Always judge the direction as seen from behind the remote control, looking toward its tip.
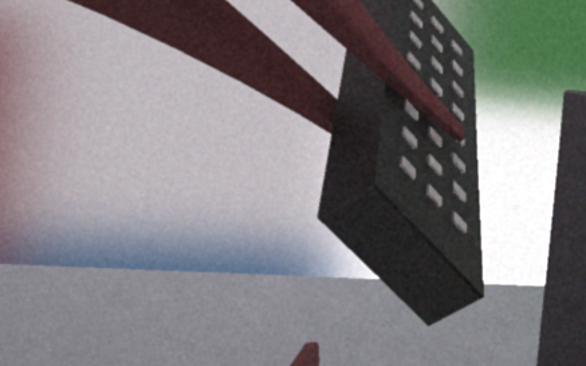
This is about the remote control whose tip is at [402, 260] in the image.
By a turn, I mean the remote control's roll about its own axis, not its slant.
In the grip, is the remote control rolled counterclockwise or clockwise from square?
Counterclockwise

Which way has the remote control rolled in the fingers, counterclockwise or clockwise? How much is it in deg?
5° counterclockwise
